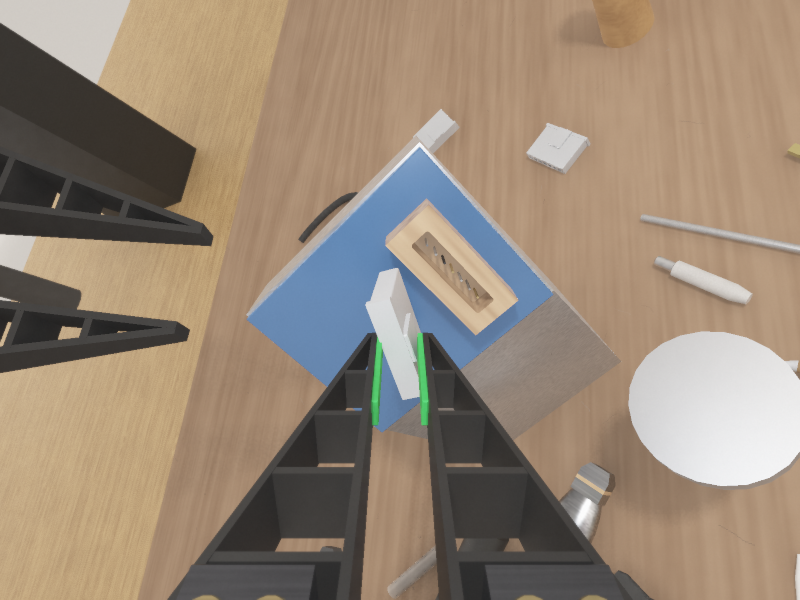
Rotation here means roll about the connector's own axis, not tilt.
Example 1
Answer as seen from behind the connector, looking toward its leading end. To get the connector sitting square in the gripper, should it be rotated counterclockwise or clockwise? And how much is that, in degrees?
Clockwise, 18 degrees
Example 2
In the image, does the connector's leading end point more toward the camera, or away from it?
Away
